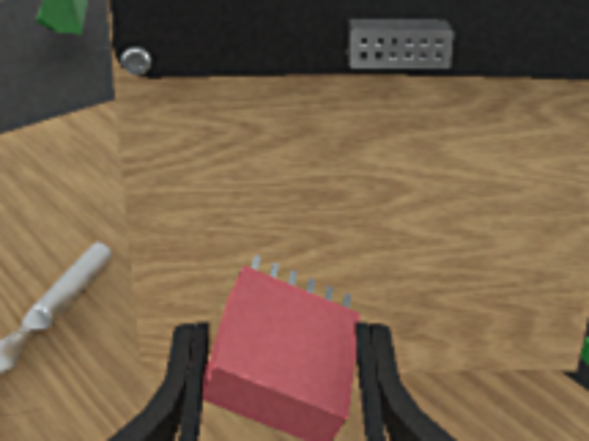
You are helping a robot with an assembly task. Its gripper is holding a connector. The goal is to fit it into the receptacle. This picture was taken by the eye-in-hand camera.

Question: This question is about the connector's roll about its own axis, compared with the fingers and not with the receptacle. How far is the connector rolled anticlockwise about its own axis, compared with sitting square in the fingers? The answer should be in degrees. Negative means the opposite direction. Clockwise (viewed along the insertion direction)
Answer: -22
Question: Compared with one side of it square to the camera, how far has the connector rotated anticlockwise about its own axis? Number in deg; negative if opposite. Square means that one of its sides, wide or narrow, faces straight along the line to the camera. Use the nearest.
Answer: -13
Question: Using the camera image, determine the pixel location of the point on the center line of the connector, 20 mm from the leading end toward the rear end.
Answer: (283, 354)
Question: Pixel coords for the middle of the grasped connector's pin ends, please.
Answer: (298, 284)
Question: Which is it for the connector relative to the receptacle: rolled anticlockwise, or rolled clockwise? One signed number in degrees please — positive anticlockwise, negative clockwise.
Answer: -22
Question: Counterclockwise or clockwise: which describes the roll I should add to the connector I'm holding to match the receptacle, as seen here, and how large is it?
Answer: Counterclockwise, 22°.
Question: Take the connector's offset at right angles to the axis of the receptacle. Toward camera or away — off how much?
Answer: 11.1 mm away from the camera.
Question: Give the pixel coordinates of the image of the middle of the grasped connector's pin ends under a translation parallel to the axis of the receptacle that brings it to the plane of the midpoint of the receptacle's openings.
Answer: (284, 118)
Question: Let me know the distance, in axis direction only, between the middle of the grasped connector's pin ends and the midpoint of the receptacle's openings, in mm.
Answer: 70.0 mm
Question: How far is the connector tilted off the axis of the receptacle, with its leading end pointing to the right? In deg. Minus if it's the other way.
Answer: 9
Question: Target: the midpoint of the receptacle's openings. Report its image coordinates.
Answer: (401, 49)
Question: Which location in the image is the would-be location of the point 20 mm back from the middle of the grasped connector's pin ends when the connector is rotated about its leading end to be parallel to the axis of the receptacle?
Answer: (304, 353)
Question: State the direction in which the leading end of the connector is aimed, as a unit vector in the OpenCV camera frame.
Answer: [0.13, -0.62, 0.77]
